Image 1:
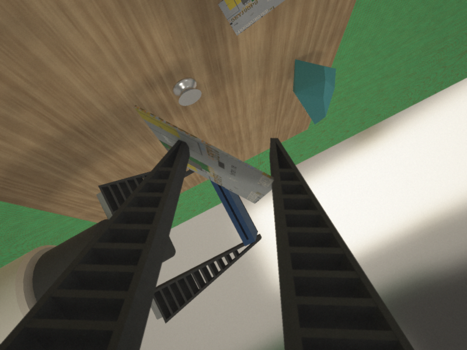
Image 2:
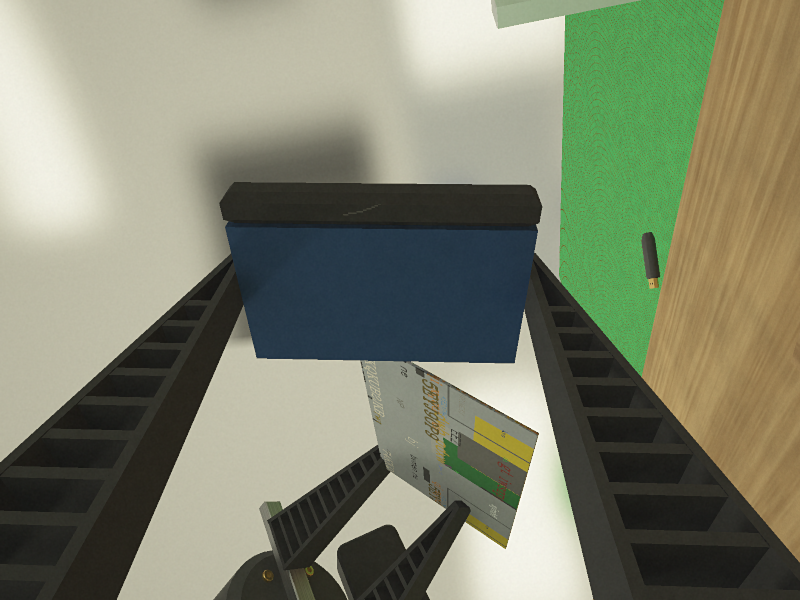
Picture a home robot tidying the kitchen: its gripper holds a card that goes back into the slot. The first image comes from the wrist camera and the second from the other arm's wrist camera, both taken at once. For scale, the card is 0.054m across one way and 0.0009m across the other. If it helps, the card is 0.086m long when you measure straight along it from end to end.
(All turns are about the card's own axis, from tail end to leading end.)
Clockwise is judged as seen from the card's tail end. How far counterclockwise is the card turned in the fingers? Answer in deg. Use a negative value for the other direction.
-26.9
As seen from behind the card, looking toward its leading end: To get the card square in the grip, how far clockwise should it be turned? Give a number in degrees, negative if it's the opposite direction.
-26.9
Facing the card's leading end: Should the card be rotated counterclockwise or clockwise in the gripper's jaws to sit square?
clockwise
